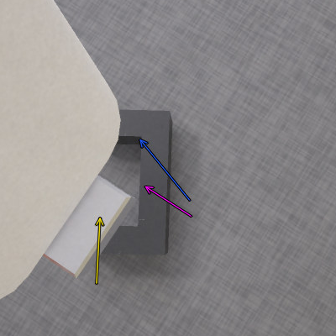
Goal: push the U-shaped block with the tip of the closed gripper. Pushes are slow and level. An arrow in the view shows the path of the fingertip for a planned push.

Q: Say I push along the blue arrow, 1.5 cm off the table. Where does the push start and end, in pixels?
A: From (189, 200) to (140, 139)

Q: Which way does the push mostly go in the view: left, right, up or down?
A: up

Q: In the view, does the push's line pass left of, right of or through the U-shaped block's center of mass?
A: Right of it

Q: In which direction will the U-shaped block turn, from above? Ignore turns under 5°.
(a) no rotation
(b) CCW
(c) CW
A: b
